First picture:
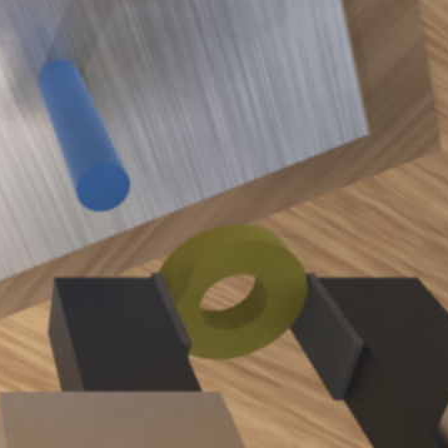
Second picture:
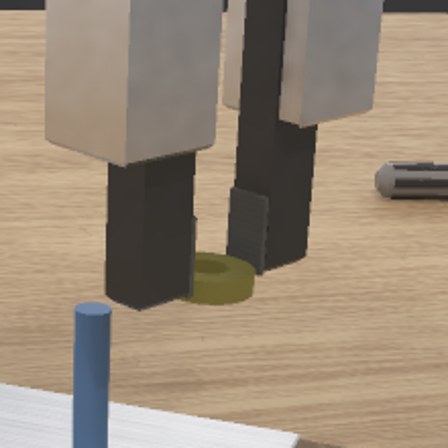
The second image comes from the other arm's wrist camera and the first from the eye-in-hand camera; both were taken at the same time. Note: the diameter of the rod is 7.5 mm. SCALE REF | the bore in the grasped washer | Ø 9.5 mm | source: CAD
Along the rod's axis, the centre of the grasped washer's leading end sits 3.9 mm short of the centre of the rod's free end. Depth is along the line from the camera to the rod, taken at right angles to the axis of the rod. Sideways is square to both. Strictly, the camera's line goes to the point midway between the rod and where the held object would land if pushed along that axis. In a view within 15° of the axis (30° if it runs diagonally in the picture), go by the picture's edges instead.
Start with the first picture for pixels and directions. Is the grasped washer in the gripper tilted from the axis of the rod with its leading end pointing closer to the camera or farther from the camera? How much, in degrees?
1.3° closer
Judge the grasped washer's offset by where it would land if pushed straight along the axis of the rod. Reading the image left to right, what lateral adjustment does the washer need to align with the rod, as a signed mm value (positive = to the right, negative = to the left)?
-8.9 mm
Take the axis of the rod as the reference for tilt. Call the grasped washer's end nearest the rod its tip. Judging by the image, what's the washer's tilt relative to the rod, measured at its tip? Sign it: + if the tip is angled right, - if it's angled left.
-1.8°
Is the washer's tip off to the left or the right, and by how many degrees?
The left, 1.8°
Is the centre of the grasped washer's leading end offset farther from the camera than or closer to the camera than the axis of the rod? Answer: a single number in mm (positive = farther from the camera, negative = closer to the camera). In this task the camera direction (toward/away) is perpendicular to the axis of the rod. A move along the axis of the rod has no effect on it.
20.8
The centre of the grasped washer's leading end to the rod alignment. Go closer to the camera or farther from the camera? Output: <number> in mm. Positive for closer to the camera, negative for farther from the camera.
20.8
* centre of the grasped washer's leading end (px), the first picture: [222, 283]
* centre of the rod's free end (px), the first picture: [103, 188]
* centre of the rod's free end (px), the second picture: [93, 308]
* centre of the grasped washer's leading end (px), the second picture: [203, 289]
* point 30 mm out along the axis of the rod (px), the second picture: [96, 162]
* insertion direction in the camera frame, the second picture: [-0.08, 0.88, 0.46]
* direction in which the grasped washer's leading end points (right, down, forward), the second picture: [-0.10, 0.89, 0.44]
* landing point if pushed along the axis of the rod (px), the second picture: [202, 307]
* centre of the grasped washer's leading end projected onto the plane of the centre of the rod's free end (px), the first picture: [214, 269]
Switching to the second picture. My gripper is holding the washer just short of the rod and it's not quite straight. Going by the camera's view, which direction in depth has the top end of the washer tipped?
Away from the camera
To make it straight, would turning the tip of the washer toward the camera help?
No
